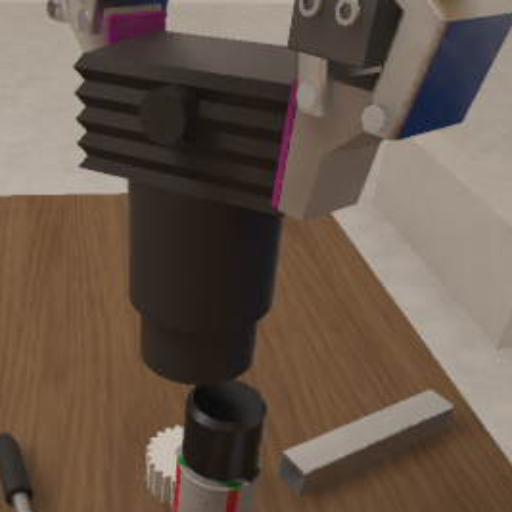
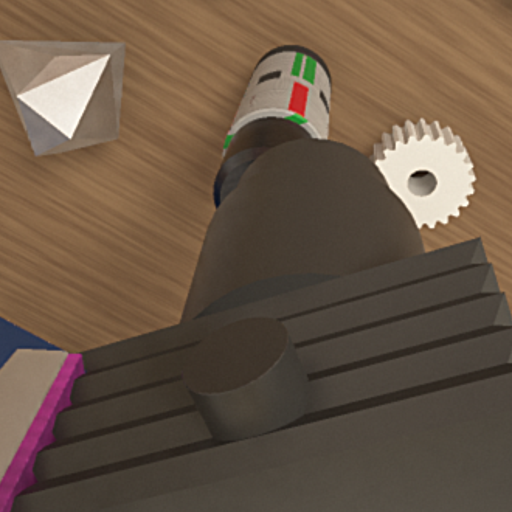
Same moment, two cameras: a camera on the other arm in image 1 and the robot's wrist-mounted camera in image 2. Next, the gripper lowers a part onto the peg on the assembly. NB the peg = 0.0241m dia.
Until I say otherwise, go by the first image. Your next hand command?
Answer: Shift the part 10.5 mm to the right and 5.6 mm toward the viewer. Then guide it straight on.
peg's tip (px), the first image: [227, 399]
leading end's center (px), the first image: [196, 351]
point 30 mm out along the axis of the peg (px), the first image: [238, 315]
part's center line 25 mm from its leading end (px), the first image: [201, 277]
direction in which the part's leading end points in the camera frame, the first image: [0.00, 0.82, 0.57]
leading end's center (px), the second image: [312, 213]
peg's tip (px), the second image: [264, 199]
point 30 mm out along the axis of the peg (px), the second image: [247, 269]
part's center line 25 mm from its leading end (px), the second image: [312, 277]
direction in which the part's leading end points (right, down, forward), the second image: [0.05, -0.40, 0.91]
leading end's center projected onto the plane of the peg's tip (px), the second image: [315, 188]
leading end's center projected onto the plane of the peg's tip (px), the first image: [193, 383]
